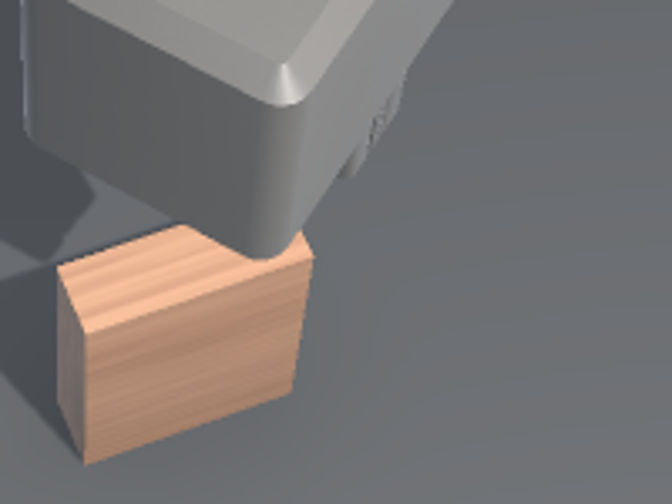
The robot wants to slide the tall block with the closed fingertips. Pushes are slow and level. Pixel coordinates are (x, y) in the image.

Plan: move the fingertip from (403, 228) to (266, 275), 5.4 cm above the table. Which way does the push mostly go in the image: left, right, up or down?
left

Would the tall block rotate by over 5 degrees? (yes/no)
no
